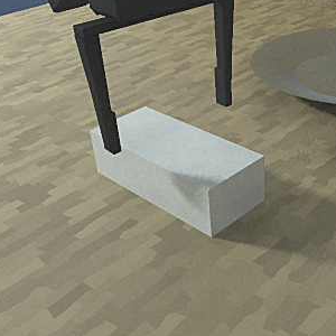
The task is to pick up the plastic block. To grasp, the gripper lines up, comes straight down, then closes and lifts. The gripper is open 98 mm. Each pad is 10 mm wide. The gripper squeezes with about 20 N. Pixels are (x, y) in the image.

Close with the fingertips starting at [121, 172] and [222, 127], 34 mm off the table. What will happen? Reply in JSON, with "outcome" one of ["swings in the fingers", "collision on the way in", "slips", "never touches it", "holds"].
{"outcome": "holds"}
